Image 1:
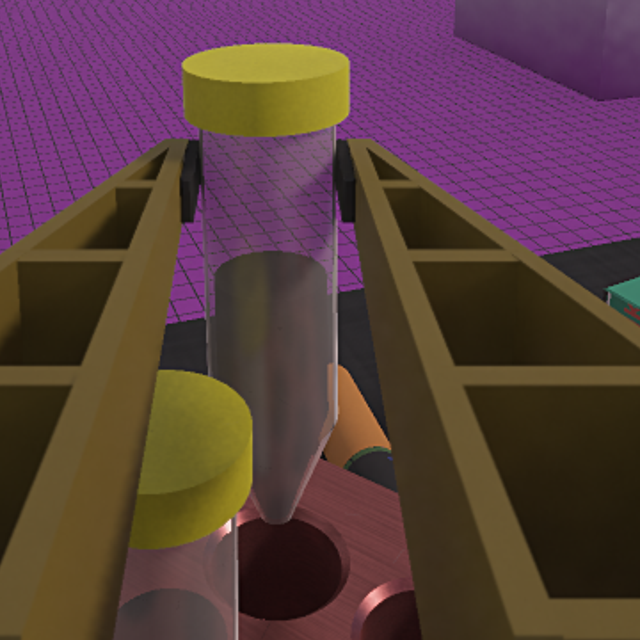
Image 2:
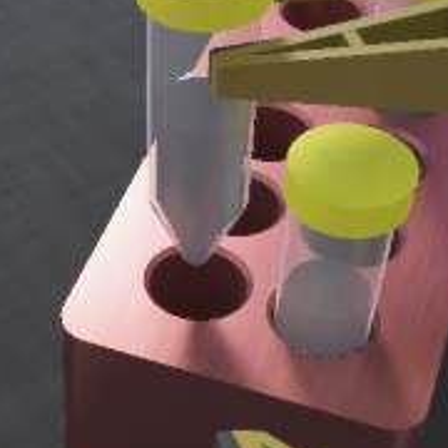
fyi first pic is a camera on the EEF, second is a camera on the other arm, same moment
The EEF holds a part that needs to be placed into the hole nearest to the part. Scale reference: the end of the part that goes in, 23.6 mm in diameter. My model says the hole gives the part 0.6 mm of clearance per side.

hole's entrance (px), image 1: (276, 558)
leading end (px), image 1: (276, 513)
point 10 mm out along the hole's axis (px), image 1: (276, 513)
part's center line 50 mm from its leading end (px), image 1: (270, 266)
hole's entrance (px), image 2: (198, 280)
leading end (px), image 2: (195, 256)
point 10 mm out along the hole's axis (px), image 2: (200, 252)
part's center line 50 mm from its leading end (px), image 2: (201, 99)
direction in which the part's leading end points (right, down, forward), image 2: [0.06, 0.67, 0.74]
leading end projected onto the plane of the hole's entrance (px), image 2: (193, 281)
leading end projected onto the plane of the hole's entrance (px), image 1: (276, 553)
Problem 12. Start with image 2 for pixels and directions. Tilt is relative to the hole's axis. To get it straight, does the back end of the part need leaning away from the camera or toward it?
Away from the camera
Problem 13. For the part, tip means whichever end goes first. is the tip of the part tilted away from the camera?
yes
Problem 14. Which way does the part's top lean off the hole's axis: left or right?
left
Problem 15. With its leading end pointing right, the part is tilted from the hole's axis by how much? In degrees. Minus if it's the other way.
2.0
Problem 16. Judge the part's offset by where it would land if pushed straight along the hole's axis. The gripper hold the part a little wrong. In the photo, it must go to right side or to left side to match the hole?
Right side
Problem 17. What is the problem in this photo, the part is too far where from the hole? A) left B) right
A
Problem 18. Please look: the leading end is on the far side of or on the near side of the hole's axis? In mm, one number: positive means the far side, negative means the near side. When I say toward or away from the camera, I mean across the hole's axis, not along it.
-0.4
